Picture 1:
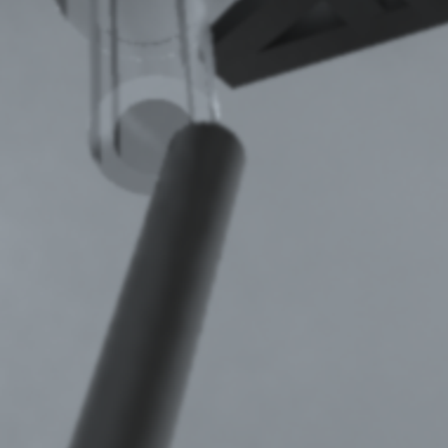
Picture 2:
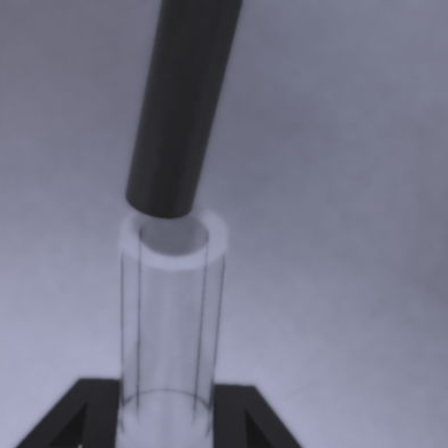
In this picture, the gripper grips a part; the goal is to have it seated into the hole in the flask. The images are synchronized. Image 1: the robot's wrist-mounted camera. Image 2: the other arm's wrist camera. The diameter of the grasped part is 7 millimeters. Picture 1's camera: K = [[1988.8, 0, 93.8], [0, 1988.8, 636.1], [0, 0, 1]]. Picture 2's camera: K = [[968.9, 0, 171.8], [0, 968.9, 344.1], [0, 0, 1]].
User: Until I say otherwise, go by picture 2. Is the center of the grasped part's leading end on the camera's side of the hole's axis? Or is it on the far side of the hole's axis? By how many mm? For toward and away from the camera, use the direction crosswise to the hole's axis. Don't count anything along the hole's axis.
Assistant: Camera's side, 4.5 mm
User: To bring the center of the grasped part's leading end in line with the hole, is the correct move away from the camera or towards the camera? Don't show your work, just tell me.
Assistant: Away
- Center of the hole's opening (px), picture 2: (174, 234)
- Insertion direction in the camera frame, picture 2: [-0.03, 0.71, 0.70]
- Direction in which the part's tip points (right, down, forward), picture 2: [-0.19, 0.76, 0.62]
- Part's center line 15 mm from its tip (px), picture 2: (189, 57)
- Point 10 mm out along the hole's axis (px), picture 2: (177, 156)
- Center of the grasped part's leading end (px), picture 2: (159, 199)
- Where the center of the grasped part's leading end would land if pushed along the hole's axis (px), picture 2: (157, 260)
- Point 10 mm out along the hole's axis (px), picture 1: (157, 192)
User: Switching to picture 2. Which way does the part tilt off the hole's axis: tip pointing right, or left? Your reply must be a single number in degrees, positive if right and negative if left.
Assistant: -9
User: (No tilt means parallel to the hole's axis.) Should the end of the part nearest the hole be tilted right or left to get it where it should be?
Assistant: right
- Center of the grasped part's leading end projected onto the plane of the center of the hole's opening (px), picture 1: (202, 115)
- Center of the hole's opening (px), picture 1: (154, 136)
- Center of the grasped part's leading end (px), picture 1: (206, 158)
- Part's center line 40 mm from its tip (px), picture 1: (131, 408)
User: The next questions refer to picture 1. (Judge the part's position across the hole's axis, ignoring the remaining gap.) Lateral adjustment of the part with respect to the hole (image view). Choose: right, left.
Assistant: Left
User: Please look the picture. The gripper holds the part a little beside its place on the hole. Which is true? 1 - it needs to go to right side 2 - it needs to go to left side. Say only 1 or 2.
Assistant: 2
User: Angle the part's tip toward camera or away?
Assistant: toward
